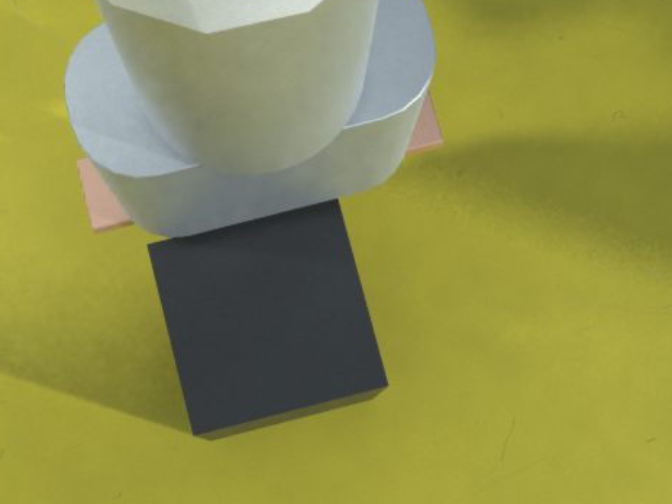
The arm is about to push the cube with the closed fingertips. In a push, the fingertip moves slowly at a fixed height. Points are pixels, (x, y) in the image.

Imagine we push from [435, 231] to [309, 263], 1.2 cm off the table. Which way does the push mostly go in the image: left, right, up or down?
left

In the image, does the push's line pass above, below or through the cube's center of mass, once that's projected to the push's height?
Above it

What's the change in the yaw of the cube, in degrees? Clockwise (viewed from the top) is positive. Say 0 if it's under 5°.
-18
